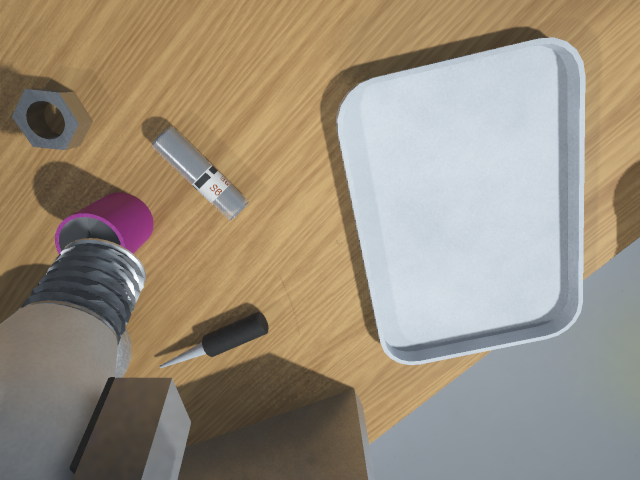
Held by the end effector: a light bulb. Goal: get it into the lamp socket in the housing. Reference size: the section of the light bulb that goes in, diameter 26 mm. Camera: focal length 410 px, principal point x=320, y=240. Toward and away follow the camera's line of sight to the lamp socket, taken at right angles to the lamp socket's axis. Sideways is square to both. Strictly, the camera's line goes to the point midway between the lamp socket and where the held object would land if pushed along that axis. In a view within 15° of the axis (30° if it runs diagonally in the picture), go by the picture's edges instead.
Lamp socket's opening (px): x=90, y=246
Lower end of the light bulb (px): x=105, y=267
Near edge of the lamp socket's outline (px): x=111, y=228
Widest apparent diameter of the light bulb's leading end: 82 px
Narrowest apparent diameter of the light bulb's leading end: 49 px
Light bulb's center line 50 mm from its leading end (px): x=14, y=426
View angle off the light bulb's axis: 51 degrees
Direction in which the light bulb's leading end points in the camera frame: [0.00, -0.65, 0.76]
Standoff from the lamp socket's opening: 56.9 mm
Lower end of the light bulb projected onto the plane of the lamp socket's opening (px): x=164, y=213
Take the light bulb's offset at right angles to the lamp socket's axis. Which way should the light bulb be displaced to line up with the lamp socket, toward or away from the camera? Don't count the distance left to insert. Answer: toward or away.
away
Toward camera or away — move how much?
37.4 mm away from the camera.
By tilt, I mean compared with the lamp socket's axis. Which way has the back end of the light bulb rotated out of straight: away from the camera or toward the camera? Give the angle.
Away from the camera, 13°
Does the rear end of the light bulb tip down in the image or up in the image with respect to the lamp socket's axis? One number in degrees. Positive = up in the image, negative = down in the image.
-15
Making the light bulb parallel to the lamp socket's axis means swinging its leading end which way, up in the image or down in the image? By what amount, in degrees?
Down, 15 degrees
